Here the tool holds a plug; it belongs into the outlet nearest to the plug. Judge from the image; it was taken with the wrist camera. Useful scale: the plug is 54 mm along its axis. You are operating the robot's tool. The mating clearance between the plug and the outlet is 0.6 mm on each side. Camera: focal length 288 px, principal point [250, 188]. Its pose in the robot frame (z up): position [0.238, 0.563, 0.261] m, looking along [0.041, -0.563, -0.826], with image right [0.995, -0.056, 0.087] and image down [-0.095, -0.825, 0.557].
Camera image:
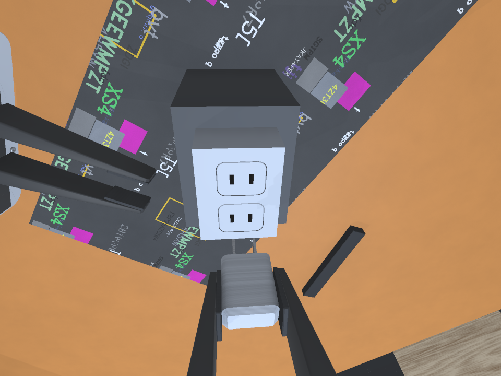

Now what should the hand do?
It's lined up and straight, so slide it straight in.

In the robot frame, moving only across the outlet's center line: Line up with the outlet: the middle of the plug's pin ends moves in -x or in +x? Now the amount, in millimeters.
0 mm

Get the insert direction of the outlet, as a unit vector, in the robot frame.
[0.00, 0.00, -1.00]

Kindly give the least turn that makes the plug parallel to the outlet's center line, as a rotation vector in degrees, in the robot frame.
[0, 0, 0]

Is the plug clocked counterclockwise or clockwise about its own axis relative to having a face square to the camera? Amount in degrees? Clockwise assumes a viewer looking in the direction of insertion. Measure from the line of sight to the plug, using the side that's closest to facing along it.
4.5° clockwise

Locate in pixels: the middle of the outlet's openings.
[241, 218]

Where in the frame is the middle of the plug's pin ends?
[243, 241]

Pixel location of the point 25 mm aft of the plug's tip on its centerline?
[246, 273]

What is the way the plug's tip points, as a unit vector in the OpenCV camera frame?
[-0.09, -0.56, 0.82]

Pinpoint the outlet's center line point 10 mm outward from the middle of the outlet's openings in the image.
[242, 227]

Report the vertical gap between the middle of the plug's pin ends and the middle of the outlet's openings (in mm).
23

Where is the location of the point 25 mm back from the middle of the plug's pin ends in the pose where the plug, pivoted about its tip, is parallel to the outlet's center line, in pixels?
[246, 273]
